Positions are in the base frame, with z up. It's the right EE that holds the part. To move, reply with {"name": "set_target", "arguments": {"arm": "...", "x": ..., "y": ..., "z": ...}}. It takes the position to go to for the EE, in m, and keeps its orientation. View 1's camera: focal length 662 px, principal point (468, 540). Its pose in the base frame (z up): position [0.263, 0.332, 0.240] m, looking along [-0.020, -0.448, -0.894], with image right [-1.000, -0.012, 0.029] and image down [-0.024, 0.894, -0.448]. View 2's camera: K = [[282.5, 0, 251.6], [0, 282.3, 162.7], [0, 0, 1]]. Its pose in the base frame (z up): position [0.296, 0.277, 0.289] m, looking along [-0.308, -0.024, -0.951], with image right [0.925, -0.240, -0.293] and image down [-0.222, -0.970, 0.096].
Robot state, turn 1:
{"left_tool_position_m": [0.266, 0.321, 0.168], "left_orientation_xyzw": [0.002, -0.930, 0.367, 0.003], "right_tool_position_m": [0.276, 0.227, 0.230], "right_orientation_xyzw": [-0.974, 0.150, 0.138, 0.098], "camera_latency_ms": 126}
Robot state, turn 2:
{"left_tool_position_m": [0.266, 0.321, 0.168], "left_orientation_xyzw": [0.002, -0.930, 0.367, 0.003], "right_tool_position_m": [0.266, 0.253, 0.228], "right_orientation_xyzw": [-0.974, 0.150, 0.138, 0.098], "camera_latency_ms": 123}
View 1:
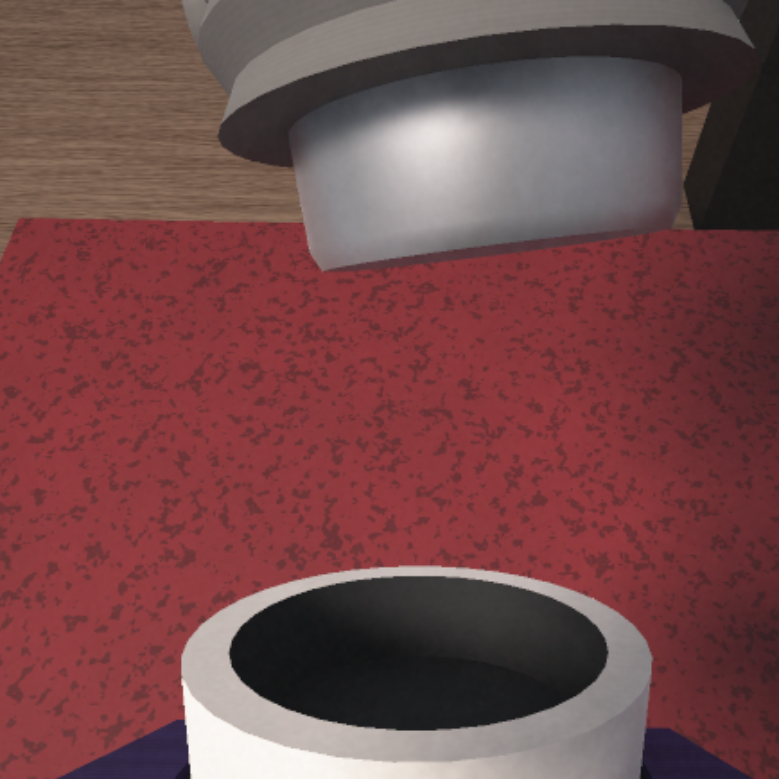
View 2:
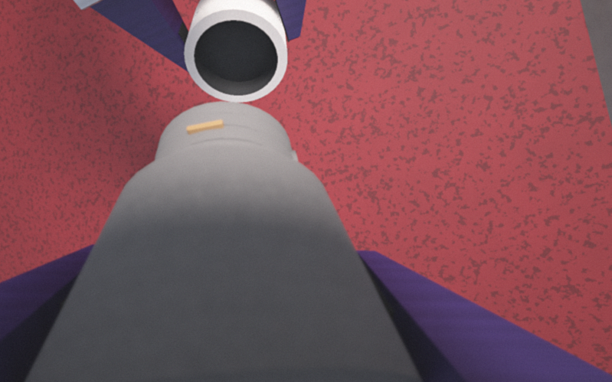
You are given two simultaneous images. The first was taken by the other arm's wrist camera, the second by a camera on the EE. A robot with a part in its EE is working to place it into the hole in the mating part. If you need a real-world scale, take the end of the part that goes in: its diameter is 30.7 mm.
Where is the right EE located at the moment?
[0.266, 0.253, 0.228]
